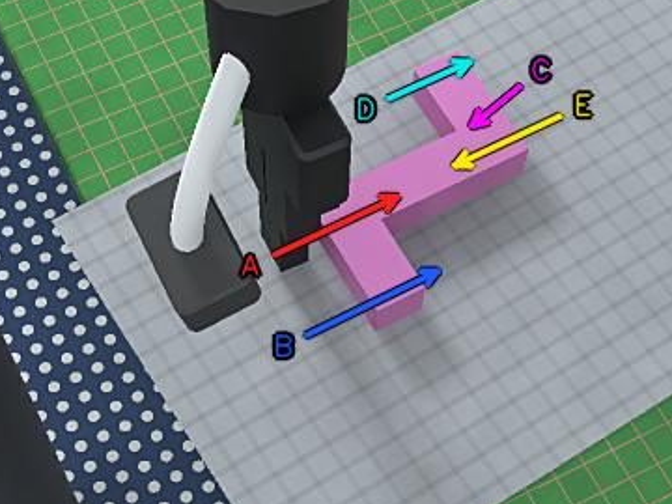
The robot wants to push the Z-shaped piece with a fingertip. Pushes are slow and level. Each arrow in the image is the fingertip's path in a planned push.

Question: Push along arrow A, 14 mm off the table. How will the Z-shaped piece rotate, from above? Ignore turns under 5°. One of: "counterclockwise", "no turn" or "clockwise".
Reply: no turn
